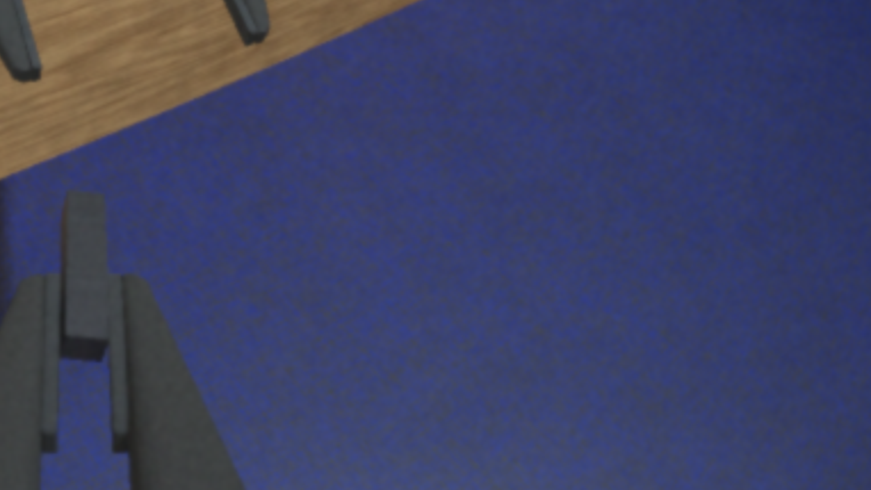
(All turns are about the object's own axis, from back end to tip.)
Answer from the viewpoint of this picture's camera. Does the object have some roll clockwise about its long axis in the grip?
Yes
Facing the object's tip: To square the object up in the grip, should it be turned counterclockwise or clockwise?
Clockwise
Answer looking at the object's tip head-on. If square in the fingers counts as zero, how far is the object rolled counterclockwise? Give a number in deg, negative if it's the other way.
10
